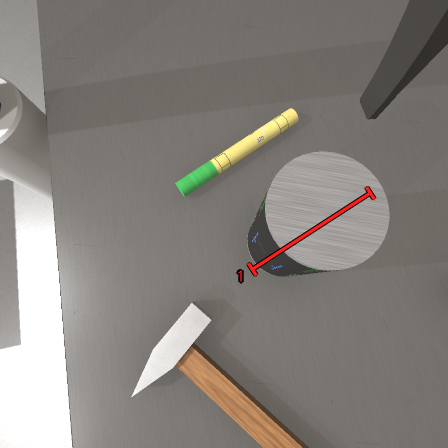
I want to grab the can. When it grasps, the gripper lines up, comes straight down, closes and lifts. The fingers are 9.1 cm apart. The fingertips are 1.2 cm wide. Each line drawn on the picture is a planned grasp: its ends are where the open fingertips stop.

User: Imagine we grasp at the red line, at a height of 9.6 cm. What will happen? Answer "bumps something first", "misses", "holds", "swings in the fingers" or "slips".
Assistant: holds
